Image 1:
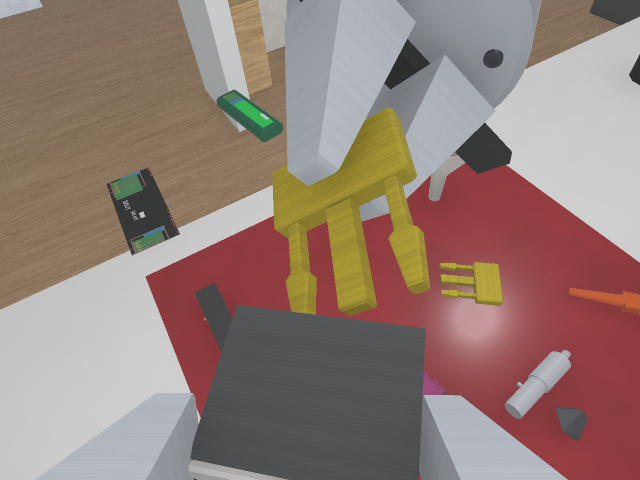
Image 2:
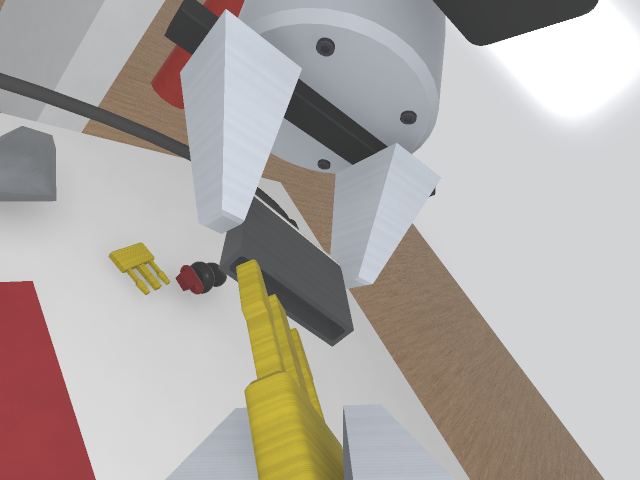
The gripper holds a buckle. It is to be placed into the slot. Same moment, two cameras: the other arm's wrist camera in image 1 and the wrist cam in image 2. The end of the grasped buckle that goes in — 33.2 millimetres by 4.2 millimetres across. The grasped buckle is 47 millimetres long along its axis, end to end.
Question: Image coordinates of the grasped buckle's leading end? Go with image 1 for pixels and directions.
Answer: (358, 309)
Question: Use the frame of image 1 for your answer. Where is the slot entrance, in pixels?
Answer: (328, 323)
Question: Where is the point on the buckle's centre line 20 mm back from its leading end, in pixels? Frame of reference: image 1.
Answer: (345, 229)
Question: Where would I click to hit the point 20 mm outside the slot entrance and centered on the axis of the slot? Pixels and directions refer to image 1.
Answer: (344, 240)
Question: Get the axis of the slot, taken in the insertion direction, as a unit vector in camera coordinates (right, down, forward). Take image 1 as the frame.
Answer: [-0.18, 0.82, -0.54]
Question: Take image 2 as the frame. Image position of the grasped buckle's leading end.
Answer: (270, 304)
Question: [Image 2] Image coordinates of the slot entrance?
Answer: (290, 301)
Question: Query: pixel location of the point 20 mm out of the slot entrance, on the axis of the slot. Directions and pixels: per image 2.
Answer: (292, 368)
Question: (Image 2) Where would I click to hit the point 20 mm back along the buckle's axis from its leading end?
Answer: (291, 384)
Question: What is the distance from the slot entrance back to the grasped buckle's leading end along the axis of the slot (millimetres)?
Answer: 4.2 mm
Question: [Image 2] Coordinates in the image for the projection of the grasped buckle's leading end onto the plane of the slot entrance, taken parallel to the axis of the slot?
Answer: (271, 292)
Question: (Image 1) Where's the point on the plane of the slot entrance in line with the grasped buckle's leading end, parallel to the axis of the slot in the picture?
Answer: (355, 329)
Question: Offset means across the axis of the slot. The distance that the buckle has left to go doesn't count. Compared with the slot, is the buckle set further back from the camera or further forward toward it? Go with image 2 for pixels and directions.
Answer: Further forward
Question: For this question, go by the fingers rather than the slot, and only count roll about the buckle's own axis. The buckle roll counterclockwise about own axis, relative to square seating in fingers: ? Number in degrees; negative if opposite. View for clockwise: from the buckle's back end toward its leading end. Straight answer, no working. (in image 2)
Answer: 15
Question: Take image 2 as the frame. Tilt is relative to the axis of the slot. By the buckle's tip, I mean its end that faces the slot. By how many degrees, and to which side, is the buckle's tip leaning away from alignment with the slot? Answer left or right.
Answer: 12 degrees, left
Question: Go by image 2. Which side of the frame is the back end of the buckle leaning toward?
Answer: Right
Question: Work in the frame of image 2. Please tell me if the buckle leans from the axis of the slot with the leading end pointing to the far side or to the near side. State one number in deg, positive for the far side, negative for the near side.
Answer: -10
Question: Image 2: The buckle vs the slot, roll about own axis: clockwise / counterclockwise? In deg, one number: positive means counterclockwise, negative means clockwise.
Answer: -27
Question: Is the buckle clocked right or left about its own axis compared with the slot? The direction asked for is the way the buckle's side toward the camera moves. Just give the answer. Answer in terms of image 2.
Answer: right
